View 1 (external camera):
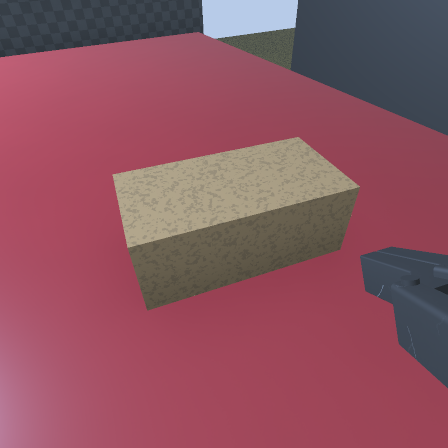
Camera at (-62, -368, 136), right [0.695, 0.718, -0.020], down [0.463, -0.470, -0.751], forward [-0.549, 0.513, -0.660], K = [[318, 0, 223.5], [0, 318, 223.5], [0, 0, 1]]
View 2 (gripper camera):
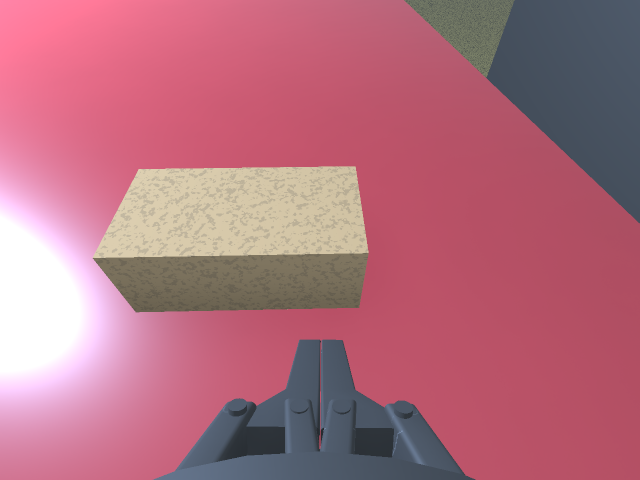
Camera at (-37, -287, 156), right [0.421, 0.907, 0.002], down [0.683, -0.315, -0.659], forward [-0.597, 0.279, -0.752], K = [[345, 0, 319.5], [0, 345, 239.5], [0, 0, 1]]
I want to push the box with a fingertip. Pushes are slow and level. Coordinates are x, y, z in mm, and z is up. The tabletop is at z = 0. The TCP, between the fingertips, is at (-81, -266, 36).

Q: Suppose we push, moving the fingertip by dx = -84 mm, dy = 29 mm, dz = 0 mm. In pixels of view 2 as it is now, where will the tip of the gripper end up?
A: (303, 193)

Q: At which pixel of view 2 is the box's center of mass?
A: (247, 237)

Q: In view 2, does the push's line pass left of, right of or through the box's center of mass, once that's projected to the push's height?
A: Right of it

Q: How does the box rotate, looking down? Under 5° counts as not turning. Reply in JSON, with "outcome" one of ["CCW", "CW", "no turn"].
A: {"outcome": "CCW"}

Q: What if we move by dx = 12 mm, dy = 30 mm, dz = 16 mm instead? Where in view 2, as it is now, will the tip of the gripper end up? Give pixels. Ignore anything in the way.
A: (423, 333)

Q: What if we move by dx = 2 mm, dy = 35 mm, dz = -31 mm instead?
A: (393, 358)

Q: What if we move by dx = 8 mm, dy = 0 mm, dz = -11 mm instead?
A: (329, 390)

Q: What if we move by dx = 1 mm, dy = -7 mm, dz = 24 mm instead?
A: (300, 338)
